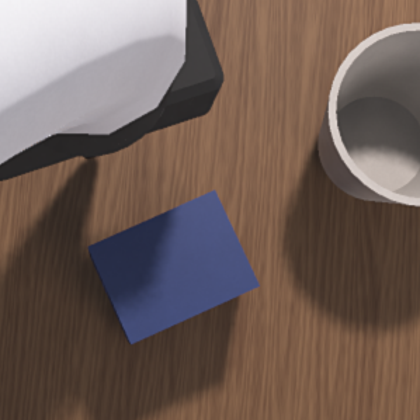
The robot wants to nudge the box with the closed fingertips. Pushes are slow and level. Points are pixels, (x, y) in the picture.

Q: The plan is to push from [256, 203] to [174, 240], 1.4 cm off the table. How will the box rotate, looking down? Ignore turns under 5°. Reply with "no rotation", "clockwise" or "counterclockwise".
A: counterclockwise
